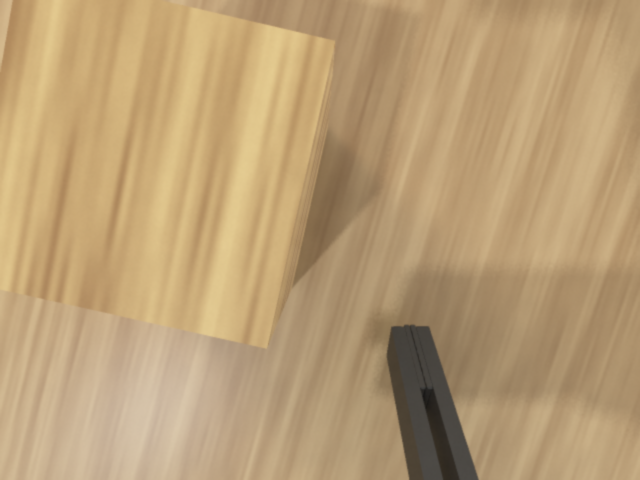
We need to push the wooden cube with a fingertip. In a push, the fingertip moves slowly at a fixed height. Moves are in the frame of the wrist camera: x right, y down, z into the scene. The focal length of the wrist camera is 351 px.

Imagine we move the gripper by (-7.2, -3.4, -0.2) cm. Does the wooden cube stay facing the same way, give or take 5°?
No

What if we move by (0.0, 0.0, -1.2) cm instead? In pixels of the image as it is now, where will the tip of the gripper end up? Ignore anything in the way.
(416, 350)

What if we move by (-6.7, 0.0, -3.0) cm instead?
(157, 374)

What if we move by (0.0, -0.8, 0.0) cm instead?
(406, 313)
